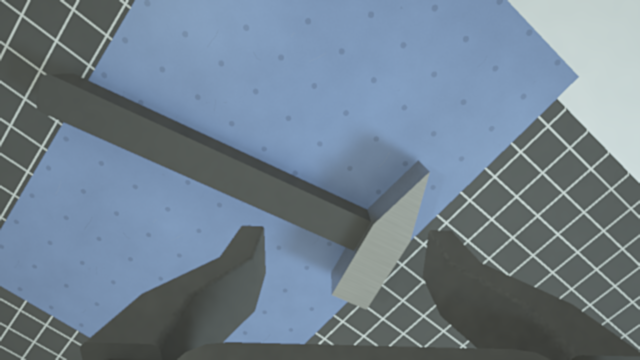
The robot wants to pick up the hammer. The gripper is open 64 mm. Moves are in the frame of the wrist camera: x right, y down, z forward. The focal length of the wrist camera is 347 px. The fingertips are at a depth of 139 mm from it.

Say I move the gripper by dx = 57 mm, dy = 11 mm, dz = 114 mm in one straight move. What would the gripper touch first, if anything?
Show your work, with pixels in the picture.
Path of the gripper's tip: [345, 253] to [412, 235]
Height above the table: 121 mm to 16 mm
After 113 mm, a finger hits the hammer at [358, 250].
Answer: The hammer

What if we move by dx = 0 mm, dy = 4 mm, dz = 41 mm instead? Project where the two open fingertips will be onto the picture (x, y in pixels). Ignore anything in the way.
[277, 243] and [401, 246]

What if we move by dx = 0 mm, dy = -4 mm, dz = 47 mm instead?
[279, 225] and [398, 228]

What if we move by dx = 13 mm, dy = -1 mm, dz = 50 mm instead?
[303, 229] and [421, 232]

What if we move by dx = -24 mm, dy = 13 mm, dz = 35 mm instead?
[229, 263] and [357, 266]

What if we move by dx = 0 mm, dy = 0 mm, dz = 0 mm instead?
[265, 251] and [425, 254]

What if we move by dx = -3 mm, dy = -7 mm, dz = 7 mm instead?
[260, 231] and [413, 235]

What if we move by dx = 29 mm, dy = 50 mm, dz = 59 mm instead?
[331, 318] and [444, 321]
